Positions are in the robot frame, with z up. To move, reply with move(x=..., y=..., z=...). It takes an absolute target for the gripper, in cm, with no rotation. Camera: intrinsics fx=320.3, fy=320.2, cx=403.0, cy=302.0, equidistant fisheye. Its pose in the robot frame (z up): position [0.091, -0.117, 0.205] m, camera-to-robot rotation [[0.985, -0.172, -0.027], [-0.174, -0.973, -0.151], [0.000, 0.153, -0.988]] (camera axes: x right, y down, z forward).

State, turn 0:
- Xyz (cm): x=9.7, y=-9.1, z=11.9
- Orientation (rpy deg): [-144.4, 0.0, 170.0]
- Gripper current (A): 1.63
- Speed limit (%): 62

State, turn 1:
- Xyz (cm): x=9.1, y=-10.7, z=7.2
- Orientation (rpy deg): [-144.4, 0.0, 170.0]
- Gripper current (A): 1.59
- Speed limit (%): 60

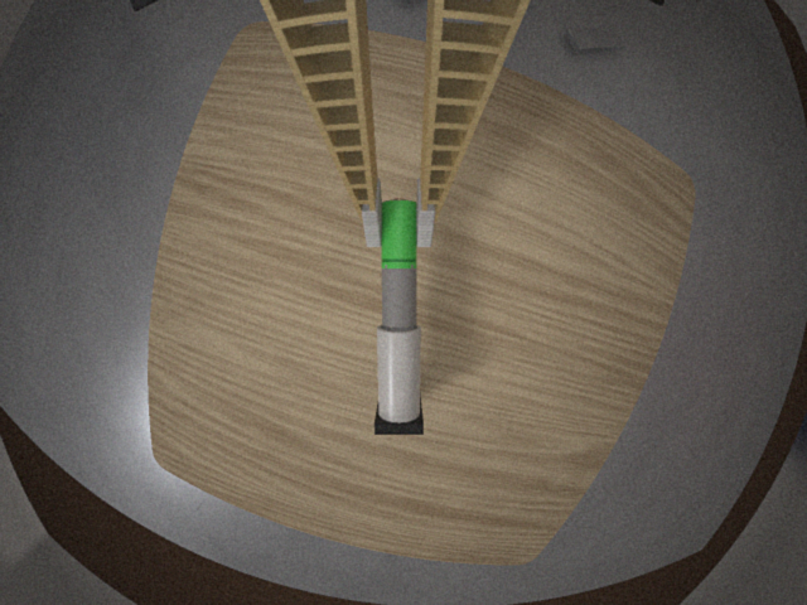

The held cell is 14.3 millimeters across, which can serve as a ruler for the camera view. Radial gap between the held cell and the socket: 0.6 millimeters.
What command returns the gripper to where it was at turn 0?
move(x=9.7, y=-9.1, z=11.9)
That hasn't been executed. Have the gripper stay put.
move(x=9.1, y=-10.7, z=7.2)
